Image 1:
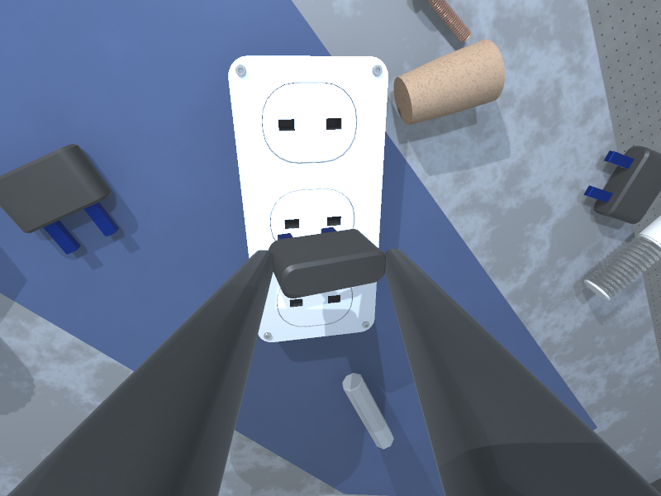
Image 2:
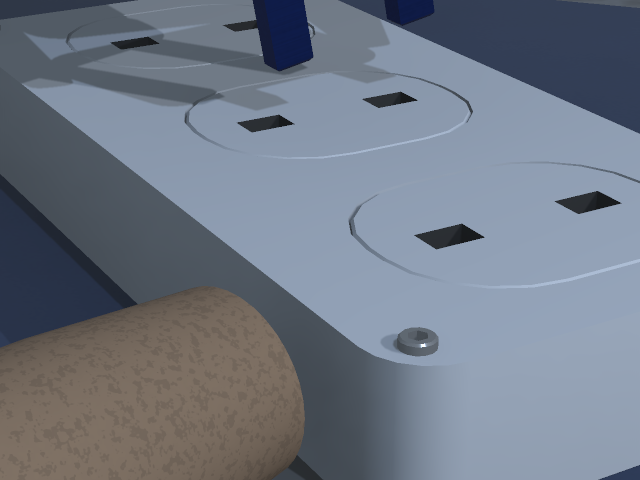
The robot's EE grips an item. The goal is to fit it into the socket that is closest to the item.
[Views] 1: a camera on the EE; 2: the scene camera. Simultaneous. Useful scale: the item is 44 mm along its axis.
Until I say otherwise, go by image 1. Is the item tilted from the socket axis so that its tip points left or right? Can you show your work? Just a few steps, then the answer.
Tip at (305, 234)
30 mm back along its center line: (325, 260)
If it were straight, that would be at (313, 261)
The difference has a component of 12.0 px right
At about 2.37 px/mm, that's 12.0 / 2.37 = 5.1 mm
Its rear end leans asin(5.1 / 30) = 10° that way, so its tip points left
So: left

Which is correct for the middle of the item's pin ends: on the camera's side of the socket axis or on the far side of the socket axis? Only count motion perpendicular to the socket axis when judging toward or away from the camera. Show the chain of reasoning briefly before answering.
Image 1: tip at (305, 234), socket at (313, 222)
Image 2: tip at (351, 40), socket at (329, 111)
Let g be the gap along the axis, d the offset away from image 1's camera, and s the offset to the right in image 1
s ≈ -5.4 mm
In image 1 it looks 4.1 mm out along the axis: 0.37 g + 0.93 d + 0.04 s = 4.1
In image 2 it looks 10.8 mm out along the axis: 0.94 g + 0.23 d - 0.23 s = 10.8
Solving: g = 10.0 mm, d = 0.7 mm
So: far side

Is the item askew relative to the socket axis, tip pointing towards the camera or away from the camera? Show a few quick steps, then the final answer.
Tip at (305, 234)
30 mm back along its center line: (325, 260)
If it were straight, that would be at (313, 261)
The difference has a component of 3.5 px away from the camera
At about 2.09 px/mm, that's 3.5 / 2.09 = 1.7 mm
Its rear end leans asin(1.7 / 30) = 3° that way, so its tip points towards the camera
So: towards

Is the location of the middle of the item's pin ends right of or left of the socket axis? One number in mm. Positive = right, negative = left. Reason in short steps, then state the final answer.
Tip at (305, 234), socket at (313, 222)
Gap along the axis ≈ 9.9 mm
Pushed straight in, it lands at (303, 226)
Its miss has a component of 10.5 px left
Scale that way ≈ 1.93 px/mm
Offset = 10.5 / 1.93 = 5.4 mm
So: -5.4
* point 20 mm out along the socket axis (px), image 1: (318, 237)
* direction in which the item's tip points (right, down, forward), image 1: [-0.34, -0.41, 0.84]
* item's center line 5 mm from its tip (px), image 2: (346, 9)
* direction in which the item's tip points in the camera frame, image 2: [0.16, 0.87, 0.47]
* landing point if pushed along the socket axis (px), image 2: (350, 102)

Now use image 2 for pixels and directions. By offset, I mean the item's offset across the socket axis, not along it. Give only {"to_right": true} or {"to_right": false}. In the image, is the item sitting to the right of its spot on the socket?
{"to_right": true}

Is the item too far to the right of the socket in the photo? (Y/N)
Y

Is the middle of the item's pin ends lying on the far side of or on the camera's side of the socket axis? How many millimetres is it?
far side, 4.3 mm
